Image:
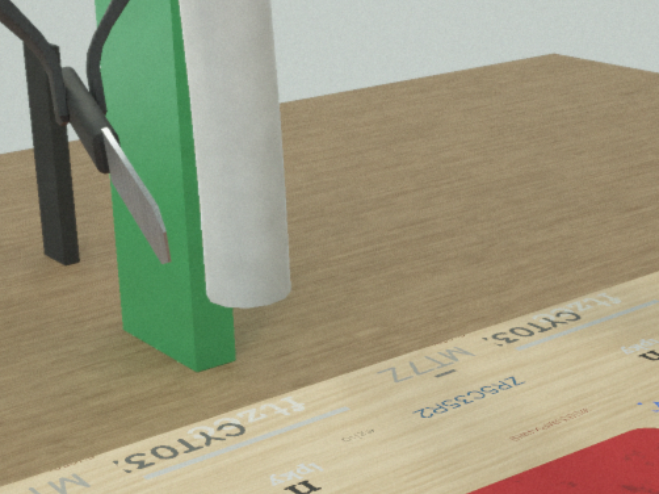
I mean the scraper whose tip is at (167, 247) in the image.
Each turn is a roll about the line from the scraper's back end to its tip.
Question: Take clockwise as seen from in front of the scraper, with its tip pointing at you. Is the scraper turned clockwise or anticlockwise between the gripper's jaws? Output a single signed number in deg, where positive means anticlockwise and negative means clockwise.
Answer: 6.9
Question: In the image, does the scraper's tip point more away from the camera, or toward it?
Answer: toward
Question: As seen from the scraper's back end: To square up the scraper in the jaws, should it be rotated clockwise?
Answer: no
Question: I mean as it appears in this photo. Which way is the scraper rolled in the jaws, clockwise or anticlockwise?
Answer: anticlockwise
